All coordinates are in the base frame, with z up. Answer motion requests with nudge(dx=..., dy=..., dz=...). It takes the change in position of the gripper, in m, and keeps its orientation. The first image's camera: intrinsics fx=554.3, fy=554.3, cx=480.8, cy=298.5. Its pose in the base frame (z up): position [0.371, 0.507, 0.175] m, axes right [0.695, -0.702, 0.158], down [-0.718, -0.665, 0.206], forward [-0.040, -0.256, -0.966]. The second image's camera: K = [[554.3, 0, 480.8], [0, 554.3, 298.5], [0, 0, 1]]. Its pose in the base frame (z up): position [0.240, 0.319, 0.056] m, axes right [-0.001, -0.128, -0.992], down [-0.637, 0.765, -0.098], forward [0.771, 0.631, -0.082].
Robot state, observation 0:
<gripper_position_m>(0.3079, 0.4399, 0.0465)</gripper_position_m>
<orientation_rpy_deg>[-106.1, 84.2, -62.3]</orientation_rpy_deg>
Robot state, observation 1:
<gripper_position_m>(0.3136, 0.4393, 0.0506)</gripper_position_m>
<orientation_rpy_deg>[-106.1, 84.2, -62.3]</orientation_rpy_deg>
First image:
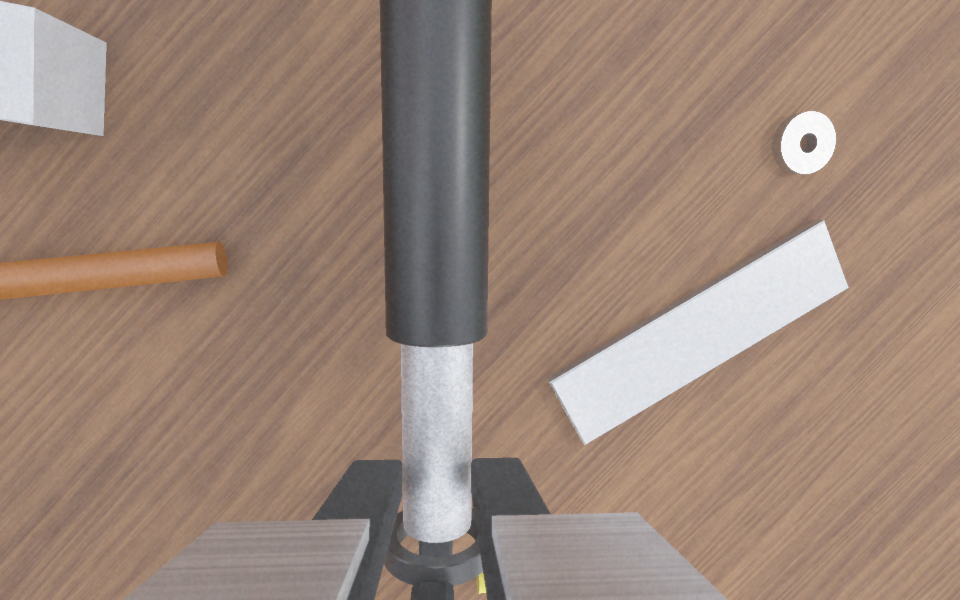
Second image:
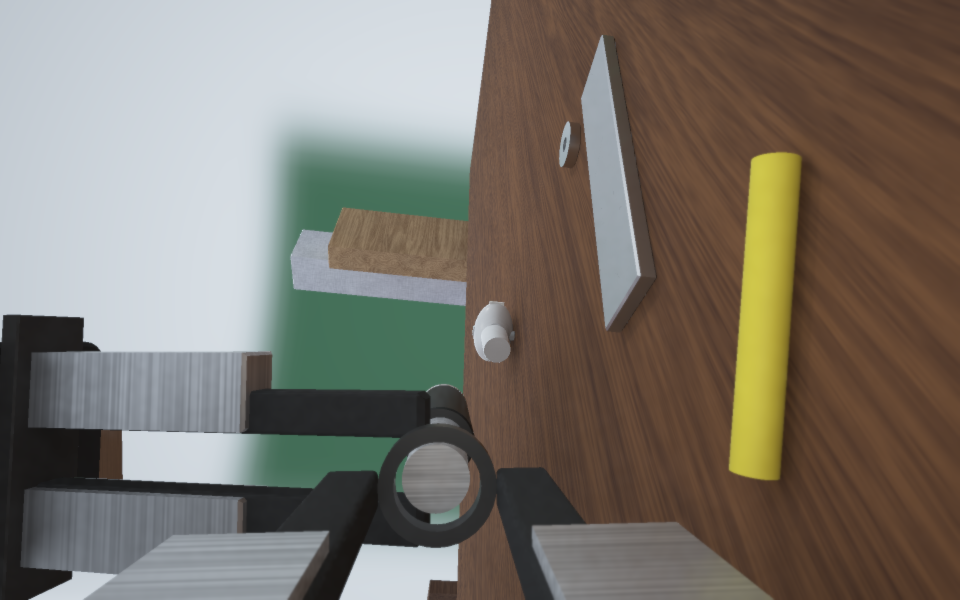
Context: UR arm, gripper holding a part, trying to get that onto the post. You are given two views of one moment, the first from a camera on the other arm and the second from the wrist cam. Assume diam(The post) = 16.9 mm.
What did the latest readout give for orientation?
[-106.1, 84.2, -62.3]
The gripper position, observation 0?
(0.3079, 0.4399, 0.0465)
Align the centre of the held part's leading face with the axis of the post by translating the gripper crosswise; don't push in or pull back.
nudge(dx=-0.0001, dy=0.0002, dz=0.0005)
